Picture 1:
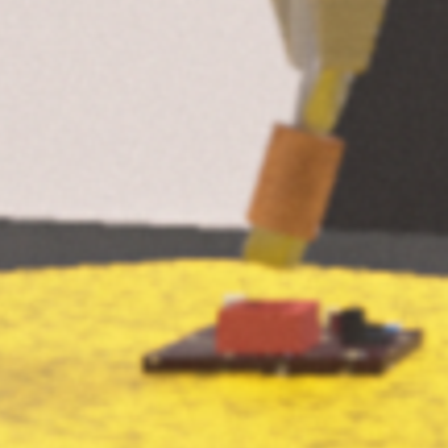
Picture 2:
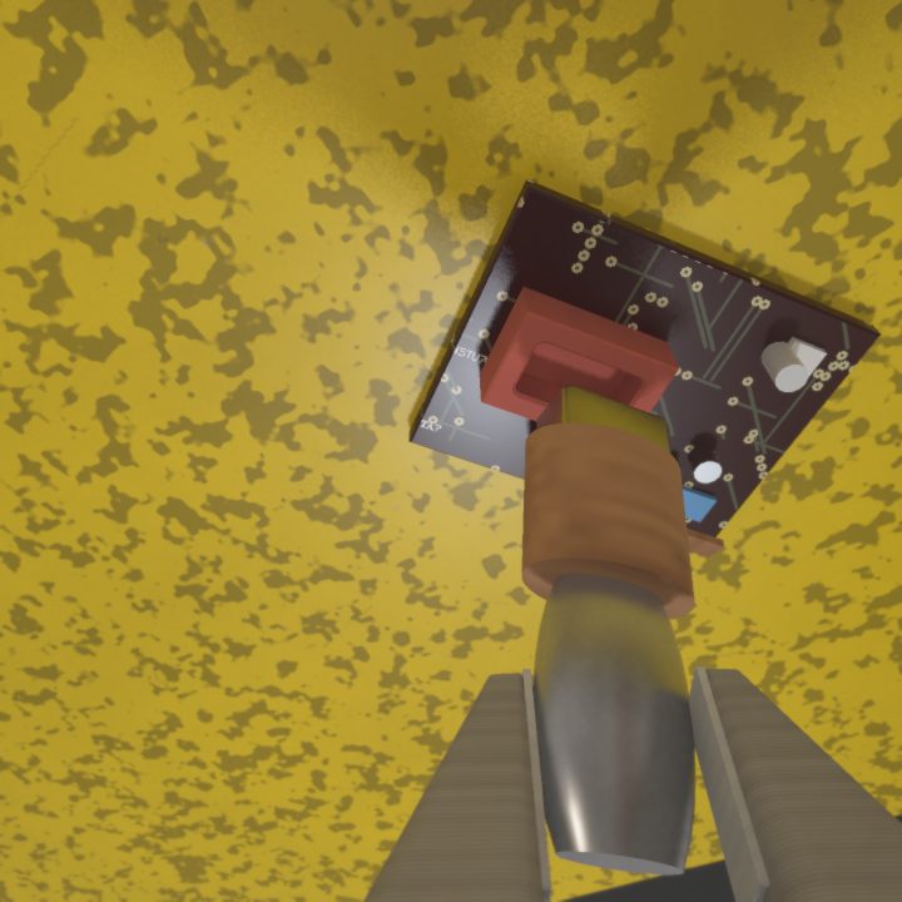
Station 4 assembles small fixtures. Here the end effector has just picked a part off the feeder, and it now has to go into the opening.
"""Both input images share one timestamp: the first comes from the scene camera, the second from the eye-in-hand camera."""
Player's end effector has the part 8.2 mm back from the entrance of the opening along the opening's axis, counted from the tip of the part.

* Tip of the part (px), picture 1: (269, 264)
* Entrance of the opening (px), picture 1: (269, 304)
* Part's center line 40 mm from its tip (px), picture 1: (323, 84)
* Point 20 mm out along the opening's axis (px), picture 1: (268, 209)
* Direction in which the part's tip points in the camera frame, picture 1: [-0.31, 0.94, 0.13]
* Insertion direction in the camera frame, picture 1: [-0.01, 0.99, 0.17]
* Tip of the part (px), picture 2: (602, 418)
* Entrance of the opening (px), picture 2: (579, 387)
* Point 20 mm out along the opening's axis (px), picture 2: (596, 462)
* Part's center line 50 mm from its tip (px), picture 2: (615, 749)
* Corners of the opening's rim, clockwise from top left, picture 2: (539, 342), (645, 381), (615, 428), (513, 392)
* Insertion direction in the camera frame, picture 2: [0.00, -0.60, 0.80]
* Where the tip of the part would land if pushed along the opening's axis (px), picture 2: (594, 389)
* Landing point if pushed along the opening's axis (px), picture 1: (269, 303)
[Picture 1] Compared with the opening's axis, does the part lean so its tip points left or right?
Left
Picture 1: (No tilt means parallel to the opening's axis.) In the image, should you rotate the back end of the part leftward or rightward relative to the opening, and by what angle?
Leftward, 17.6°
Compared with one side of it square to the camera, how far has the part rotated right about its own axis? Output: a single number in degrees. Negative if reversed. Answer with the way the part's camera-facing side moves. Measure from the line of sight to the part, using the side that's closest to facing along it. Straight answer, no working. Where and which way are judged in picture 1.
-10.7
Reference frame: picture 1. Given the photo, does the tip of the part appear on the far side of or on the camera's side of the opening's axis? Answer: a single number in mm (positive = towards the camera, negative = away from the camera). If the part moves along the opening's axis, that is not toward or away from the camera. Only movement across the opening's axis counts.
-2.6
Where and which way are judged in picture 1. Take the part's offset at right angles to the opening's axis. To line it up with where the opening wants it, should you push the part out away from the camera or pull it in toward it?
Pull in
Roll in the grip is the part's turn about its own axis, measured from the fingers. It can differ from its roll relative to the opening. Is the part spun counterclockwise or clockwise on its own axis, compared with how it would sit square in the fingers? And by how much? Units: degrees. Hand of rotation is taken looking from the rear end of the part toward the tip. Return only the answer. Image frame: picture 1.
Clockwise, 25.0°
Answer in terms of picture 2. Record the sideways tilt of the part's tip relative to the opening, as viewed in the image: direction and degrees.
Right, 9.3°
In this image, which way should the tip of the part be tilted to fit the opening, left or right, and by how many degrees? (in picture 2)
Left, 9.3 degrees
